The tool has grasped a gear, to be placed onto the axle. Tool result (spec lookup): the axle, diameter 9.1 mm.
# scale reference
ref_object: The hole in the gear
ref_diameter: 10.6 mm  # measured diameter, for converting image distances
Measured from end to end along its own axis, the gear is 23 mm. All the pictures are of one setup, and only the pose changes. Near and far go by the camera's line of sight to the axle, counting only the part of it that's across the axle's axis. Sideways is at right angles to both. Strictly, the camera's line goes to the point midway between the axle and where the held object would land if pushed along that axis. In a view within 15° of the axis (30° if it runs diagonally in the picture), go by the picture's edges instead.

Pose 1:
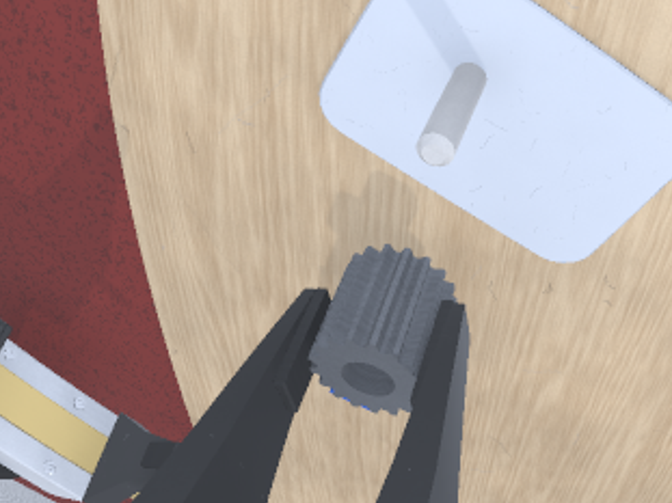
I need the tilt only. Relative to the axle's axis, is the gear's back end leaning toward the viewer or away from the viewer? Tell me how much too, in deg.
3° away

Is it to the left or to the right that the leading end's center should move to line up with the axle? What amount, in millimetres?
4.6 mm left

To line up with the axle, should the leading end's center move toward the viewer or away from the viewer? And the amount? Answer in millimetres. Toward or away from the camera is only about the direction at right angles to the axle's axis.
10.9 mm toward

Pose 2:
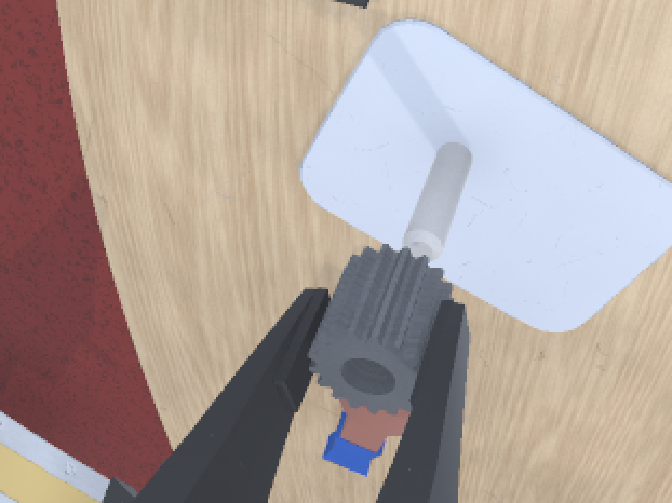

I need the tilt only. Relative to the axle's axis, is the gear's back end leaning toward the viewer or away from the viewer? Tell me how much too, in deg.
0°

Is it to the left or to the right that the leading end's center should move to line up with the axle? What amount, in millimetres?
1.8 mm right

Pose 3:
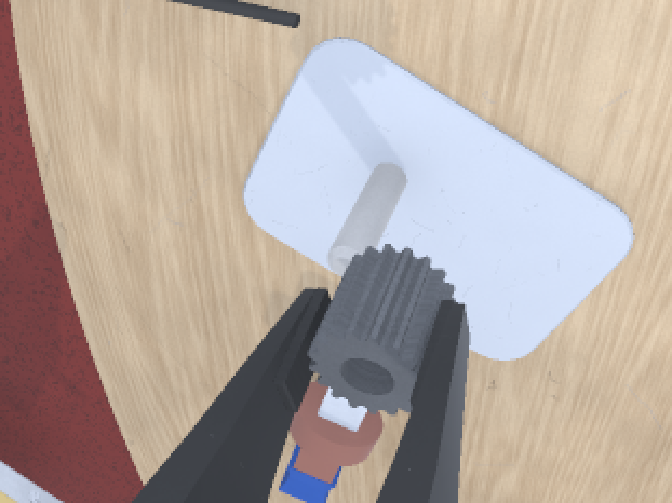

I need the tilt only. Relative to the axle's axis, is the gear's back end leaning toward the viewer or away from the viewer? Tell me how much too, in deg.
4° away

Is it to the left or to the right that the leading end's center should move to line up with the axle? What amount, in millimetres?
12.5 mm left

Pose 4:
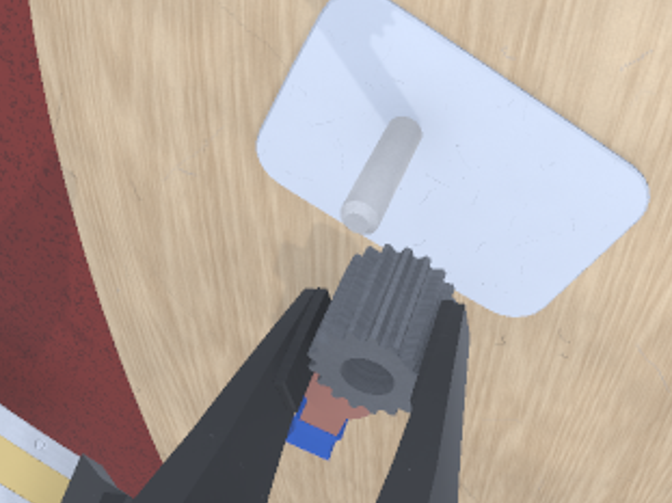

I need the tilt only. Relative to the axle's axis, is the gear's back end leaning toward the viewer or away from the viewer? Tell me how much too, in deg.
0°

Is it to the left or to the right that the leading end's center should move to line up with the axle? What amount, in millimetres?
13.8 mm left

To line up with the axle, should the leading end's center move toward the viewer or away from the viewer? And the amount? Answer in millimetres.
1.4 mm toward
